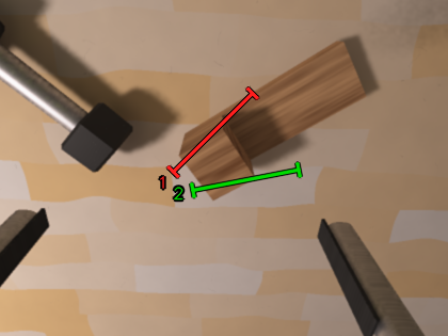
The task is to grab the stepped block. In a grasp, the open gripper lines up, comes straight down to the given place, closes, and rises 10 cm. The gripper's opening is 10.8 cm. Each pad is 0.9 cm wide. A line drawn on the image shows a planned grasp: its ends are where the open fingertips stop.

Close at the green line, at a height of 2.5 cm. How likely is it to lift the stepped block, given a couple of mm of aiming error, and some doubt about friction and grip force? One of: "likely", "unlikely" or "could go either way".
unlikely
